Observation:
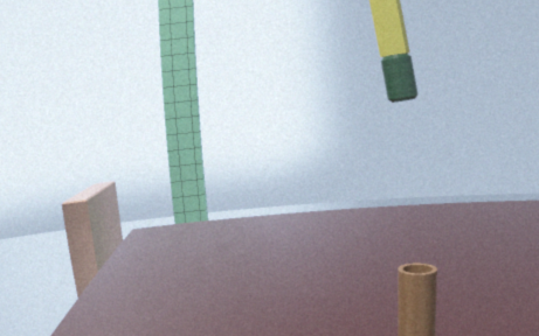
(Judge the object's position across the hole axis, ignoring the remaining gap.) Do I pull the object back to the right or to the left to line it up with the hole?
right
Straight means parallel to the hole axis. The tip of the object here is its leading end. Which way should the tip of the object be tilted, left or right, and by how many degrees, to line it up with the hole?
Left, 9 degrees
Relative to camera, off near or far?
Near
